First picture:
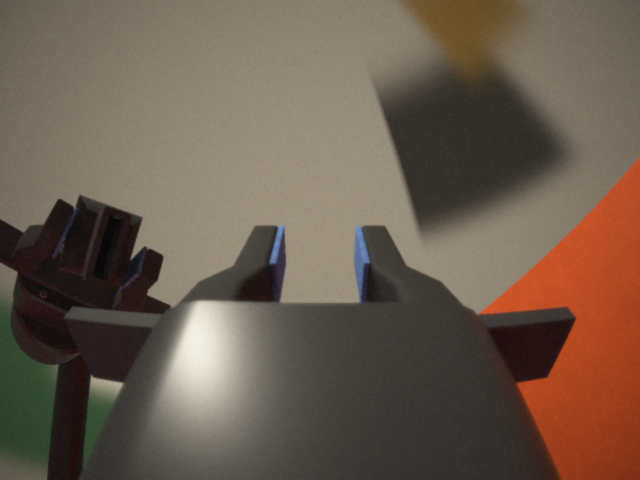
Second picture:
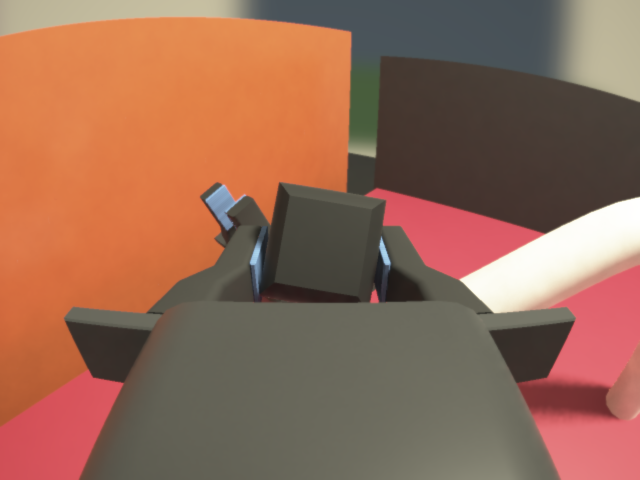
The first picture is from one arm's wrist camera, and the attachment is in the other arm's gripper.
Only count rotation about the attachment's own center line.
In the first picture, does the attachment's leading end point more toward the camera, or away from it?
Toward

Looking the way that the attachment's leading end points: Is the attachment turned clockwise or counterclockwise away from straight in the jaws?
Clockwise
